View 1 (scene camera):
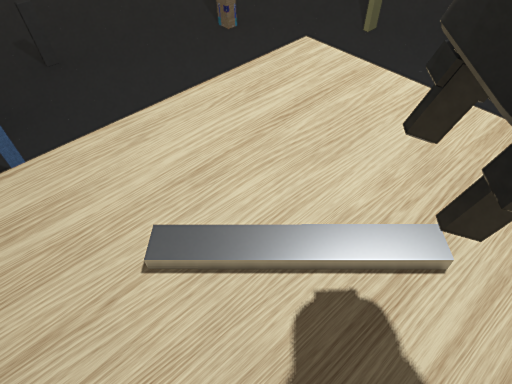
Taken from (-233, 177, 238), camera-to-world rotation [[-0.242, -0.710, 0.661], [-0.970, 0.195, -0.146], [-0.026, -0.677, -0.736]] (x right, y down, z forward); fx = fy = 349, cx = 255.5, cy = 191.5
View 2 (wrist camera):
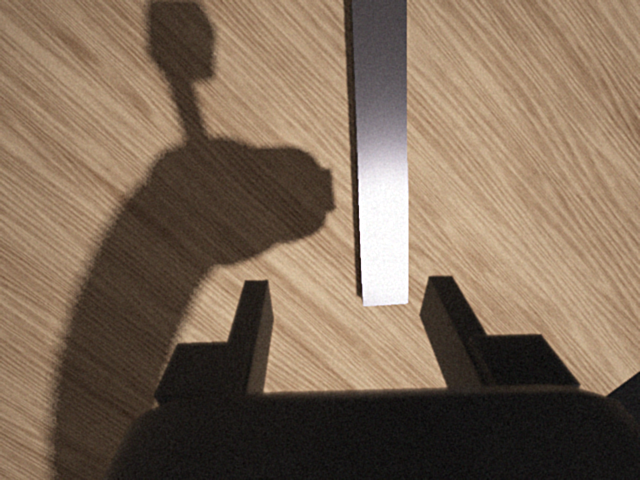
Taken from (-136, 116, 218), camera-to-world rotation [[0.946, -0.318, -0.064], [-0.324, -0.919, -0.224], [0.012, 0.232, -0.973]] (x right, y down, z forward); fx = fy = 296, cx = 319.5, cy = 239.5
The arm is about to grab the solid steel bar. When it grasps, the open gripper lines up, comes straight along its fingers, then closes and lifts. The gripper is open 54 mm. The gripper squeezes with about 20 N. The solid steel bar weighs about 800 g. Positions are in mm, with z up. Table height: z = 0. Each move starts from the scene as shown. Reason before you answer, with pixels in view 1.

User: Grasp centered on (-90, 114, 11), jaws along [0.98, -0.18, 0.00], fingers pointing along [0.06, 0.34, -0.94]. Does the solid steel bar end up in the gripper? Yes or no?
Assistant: Open fingertips: (293, 216) and (303, 274)
Their height above the table: 11 mm
Way in: clear.
The fingers overlap it by 6 mm from their tips.
Width at the pads: 33 mm
Once gripped, the pads press on it about 10° from head-on.
Weight: about 800 g
Center of mass: (295, 246)
The pads can hold that.
Answer: Yes

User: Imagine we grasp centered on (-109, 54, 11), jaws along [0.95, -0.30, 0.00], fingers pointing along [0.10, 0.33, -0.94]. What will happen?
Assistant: Open fingertips: (387, 278) and (374, 218)
Their height above the table: 11 mm
Way in: clear.
The fingers overlap it by 7 mm from their tips.
Width at the pads: 32 mm
Once gripped, the pads press on it head-on.
Weight: about 800 g
Center of mass: (295, 246)
That's more twist than the pads can resist.
Answer: It swings in the fingers, since they grip too far from its center of mass.

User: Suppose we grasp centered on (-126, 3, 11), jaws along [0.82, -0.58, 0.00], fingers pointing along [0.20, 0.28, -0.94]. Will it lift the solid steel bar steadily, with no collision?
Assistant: Open fingertips: (453, 279) and (454, 222)
Their height above the table: 11 mm
Way in: clear.
The fingers overlap it by 2 mm from their tips.
They meet a corner or a slope.
That's too steep for friction to hold.
Answer: No

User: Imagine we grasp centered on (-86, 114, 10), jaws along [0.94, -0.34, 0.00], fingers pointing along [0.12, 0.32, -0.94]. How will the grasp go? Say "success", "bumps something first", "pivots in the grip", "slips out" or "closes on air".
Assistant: Open fingertips: (295, 270) and (297, 213)
Their height above the table: 10 mm
Way in: clear.
The fingers overlap it by 7 mm from their tips.
Width at the pads: 33 mm
Once gripped, the pads press on it about 10° from head-on.
Weight: about 800 g
Center of mass: (295, 246)
The pads can hold that.
Answer: success
